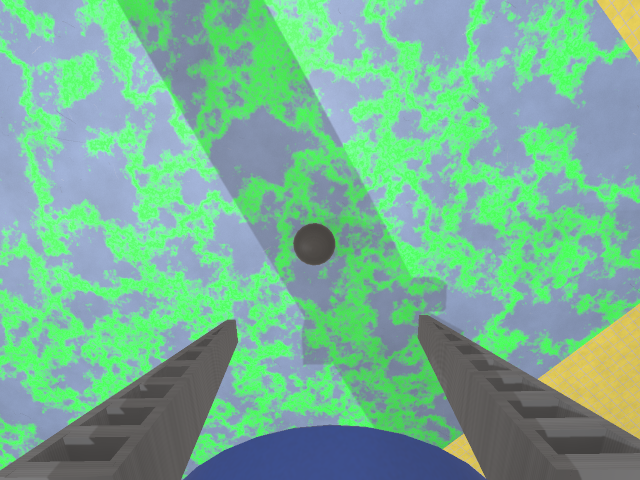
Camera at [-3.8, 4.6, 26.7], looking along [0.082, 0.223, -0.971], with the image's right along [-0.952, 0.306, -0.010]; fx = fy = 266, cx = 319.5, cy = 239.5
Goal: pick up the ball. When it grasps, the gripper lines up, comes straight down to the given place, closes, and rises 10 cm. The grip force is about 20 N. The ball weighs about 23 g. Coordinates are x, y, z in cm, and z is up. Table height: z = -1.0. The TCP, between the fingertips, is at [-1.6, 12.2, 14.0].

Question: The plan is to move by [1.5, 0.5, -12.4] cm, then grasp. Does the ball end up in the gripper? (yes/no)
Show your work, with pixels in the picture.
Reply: Open fingertips: [263, 268] and [360, 265]
Their height above the table: 2.6 cm
Way in: clear.
The fingers overlap it by 0.9 cm from their tips.
They only catch its edge, so the first finger pushes it aside.
Answer: no
